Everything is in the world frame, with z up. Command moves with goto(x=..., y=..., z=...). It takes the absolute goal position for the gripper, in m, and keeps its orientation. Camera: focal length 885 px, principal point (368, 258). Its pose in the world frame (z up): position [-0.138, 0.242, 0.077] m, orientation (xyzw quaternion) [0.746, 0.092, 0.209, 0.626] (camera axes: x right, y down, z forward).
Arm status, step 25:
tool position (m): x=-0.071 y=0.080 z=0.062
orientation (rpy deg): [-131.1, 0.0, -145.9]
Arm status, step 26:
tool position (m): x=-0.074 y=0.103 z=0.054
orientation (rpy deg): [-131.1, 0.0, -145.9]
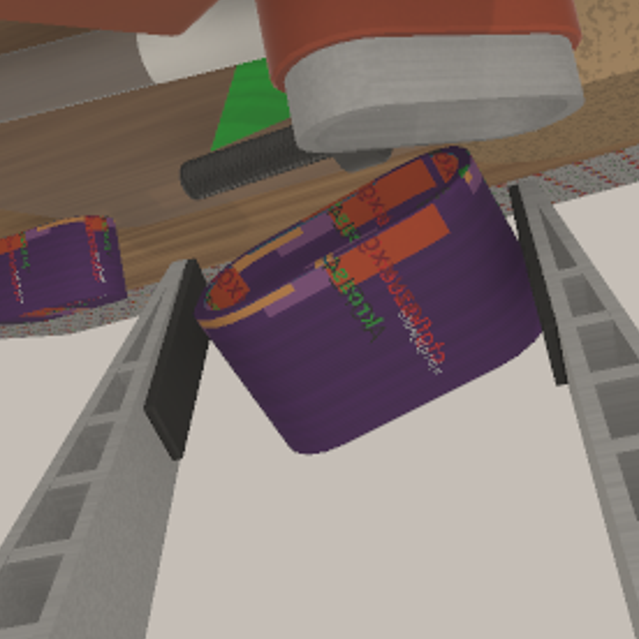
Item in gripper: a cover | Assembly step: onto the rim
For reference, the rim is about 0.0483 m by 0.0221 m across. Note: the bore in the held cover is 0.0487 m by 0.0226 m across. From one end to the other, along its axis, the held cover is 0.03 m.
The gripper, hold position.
goto(x=-0.074, y=0.103, z=0.054)

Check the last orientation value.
[-131.1, 0.0, -145.9]
